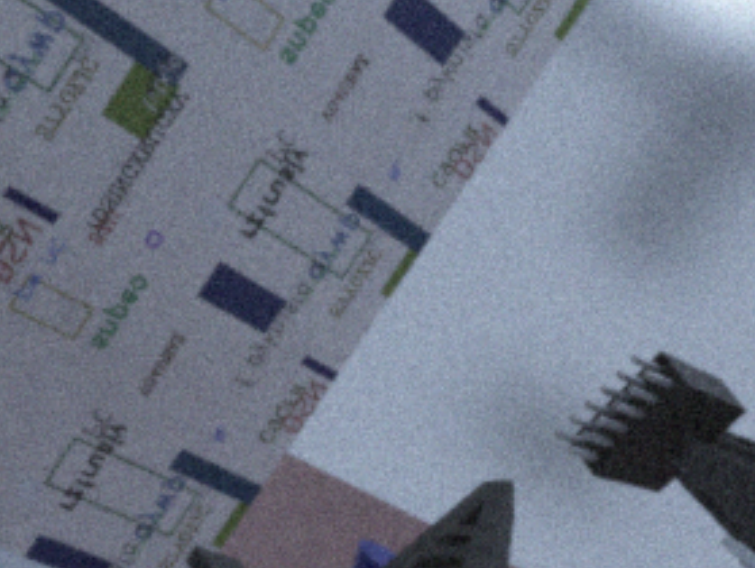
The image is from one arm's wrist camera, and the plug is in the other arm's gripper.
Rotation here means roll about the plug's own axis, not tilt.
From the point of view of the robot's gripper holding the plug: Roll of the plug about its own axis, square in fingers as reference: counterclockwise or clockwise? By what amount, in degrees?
counterclockwise, 17°
